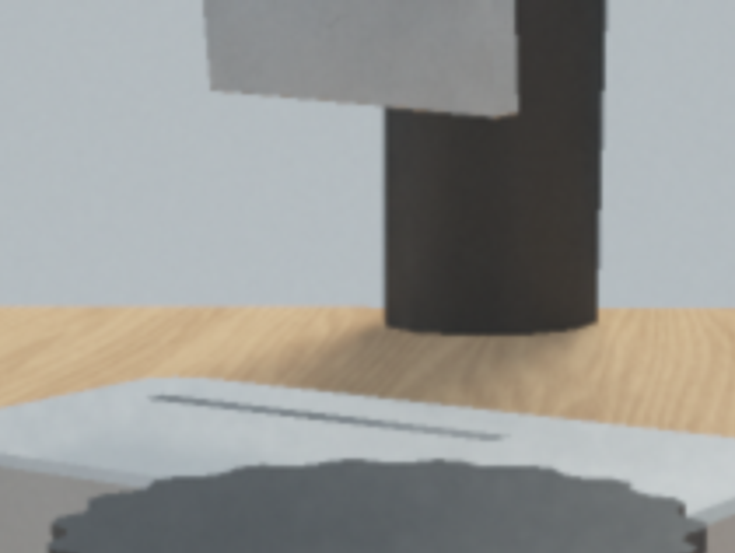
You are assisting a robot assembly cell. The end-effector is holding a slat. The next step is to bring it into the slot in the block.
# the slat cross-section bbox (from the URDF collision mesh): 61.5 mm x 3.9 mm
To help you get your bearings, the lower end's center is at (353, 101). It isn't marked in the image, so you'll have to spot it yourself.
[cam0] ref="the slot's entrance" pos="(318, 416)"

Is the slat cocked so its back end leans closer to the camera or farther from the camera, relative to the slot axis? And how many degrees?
5° closer

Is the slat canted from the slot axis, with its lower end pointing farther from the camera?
Yes

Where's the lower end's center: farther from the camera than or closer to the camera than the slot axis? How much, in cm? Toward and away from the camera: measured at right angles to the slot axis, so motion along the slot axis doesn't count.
Can't tell exactly from this view: somewhere between 0.1 cm closer and 1.1 cm farther. I'd look again from closer, or from another side.

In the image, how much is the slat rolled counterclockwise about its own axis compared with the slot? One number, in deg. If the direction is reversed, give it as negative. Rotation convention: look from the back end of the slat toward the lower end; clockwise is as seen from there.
-13

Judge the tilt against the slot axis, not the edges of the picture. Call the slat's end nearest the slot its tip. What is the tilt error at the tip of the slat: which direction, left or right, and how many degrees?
Right, 3°
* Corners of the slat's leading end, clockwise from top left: (210, 91), (231, 87), (517, 112), (495, 117)
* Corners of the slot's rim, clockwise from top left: (143, 398), (163, 394), (511, 436), (492, 441)
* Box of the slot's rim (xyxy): [143, 394, 511, 441]
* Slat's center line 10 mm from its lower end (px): (348, 24)
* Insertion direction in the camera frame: [0.02, 0.93, 0.36]
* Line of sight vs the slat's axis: 83°
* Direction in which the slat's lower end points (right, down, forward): [0.07, 0.90, 0.43]
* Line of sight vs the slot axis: 80°
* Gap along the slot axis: 4.2 cm
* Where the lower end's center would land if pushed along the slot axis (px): (356, 405)
